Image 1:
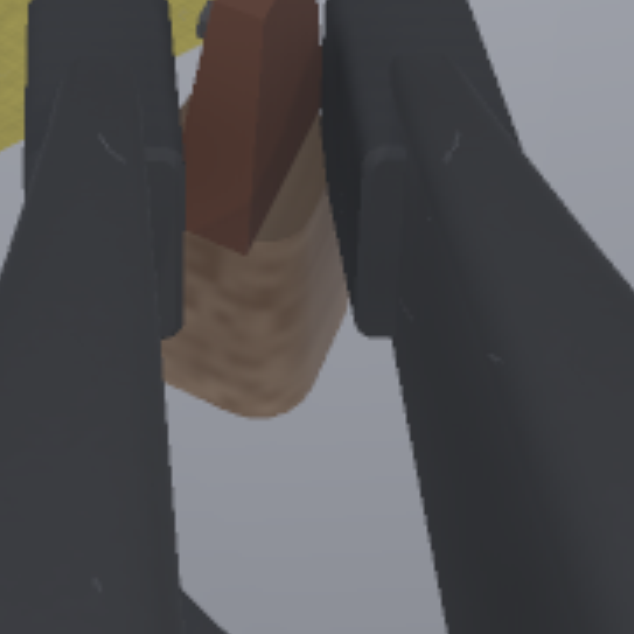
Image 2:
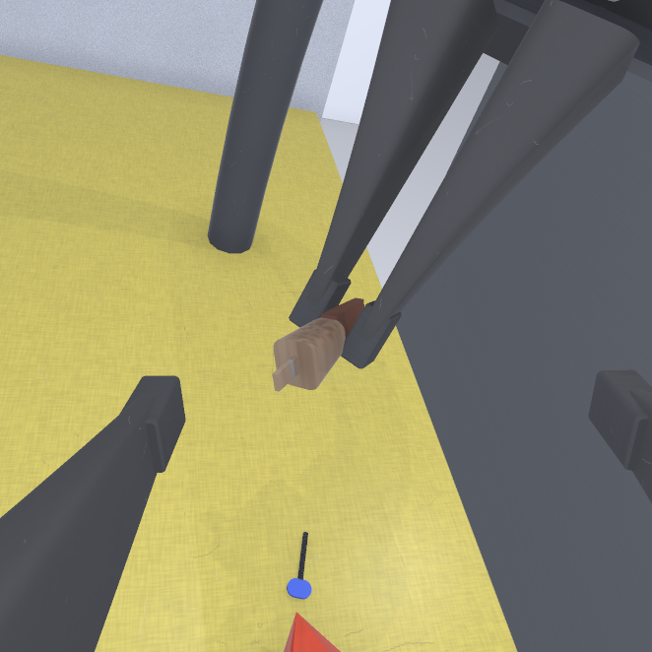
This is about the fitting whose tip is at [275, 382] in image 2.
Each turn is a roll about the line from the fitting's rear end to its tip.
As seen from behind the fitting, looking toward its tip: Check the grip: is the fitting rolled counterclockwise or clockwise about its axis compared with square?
clockwise
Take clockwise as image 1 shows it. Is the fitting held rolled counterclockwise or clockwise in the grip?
clockwise
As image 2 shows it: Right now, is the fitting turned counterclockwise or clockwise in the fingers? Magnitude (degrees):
counterclockwise, 27°
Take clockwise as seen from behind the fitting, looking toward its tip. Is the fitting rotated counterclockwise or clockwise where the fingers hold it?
clockwise
